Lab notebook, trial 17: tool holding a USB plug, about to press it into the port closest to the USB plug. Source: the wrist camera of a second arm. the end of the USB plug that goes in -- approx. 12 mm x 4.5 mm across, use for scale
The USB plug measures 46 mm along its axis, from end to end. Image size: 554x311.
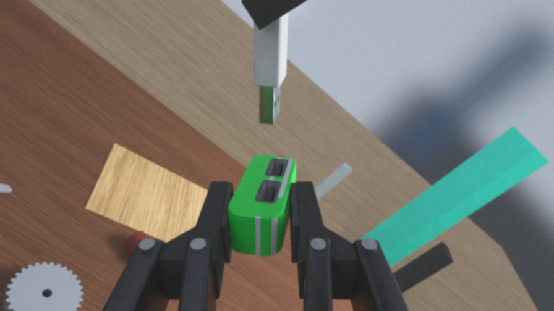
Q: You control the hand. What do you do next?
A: It's lined up and straight, so push it straight in.

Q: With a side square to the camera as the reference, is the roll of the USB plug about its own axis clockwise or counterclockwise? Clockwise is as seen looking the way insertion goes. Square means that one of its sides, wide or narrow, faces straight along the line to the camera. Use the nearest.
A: clockwise

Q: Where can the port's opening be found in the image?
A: (268, 191)

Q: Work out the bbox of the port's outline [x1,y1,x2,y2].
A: [257, 181, 278, 201]

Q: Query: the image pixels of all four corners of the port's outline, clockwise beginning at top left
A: (264, 181), (278, 182), (272, 201), (257, 200)

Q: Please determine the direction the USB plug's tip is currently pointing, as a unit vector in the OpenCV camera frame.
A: [-0.02, 0.88, 0.47]

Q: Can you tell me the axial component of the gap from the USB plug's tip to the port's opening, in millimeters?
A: 28.0 mm

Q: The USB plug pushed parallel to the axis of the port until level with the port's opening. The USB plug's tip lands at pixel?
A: (268, 191)

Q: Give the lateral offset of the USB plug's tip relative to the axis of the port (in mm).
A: 0.0 mm
